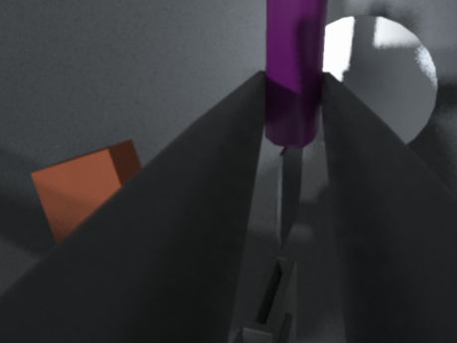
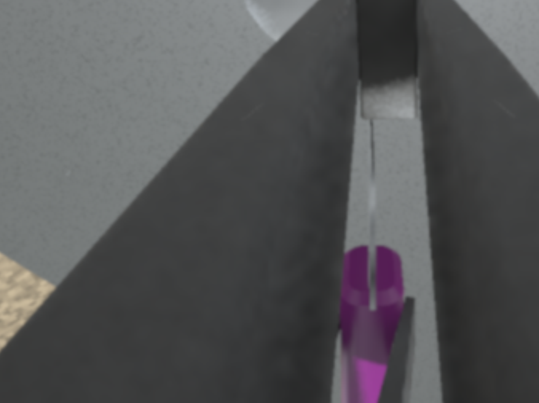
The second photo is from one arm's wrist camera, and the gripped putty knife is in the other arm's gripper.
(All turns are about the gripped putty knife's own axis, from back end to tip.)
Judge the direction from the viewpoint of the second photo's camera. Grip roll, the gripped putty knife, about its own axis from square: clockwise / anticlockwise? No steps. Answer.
Anticlockwise
